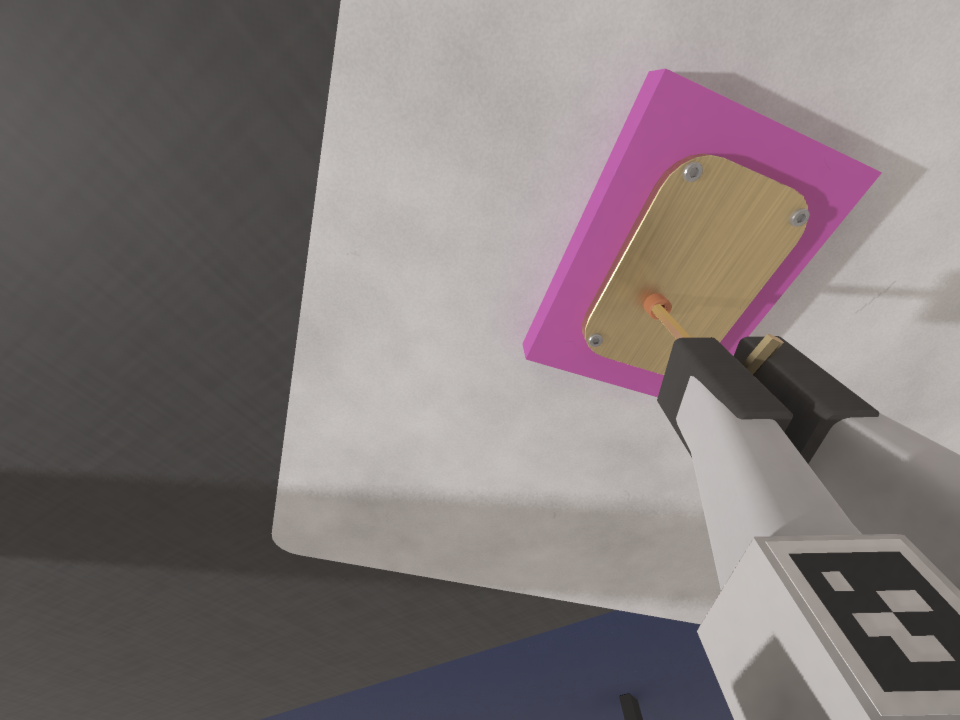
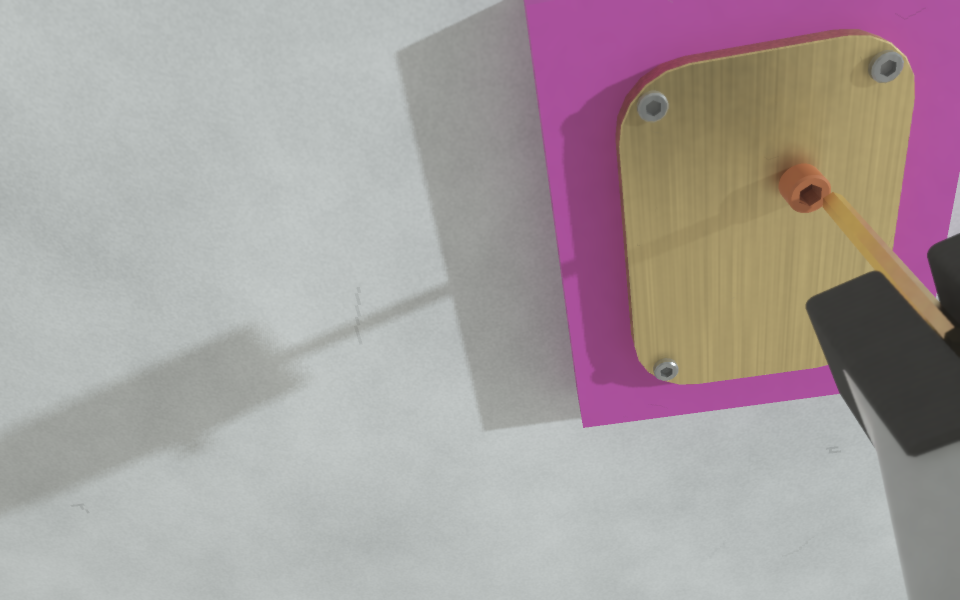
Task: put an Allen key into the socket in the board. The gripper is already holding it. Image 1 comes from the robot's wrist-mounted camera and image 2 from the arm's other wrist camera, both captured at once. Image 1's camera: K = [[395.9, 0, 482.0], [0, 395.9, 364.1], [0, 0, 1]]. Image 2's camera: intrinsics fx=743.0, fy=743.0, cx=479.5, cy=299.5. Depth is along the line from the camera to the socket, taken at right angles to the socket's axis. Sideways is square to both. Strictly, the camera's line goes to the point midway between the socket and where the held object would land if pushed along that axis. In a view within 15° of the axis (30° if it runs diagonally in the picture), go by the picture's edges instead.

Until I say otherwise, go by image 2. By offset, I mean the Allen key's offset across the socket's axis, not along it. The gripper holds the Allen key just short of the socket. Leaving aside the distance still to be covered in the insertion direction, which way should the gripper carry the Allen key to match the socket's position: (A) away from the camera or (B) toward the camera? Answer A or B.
B
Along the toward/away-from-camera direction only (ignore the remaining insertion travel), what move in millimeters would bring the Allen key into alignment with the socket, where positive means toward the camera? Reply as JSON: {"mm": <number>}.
{"mm": 2.1}
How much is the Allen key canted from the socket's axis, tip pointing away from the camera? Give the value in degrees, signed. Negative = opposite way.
1
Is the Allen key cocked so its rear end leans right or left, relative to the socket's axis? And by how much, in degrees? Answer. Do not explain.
Left, 1 degree
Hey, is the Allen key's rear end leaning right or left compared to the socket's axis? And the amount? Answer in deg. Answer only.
Left, 1 degree
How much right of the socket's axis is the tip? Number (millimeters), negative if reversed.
1.8
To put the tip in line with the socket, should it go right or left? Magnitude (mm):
Left, 1.8 mm
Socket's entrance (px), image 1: (660, 310)
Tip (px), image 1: (656, 308)
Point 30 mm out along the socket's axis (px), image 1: (710, 365)
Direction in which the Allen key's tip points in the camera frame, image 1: [-0.04, -0.57, 0.82]
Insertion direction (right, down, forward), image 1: [-0.02, -0.55, 0.83]
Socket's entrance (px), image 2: (810, 195)
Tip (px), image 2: (831, 200)
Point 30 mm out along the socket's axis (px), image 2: (899, 296)
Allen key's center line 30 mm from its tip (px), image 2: (921, 303)
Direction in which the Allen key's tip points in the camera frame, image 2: [0.02, -0.54, 0.84]
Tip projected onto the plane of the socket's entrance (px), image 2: (827, 195)
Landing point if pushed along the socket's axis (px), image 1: (654, 305)
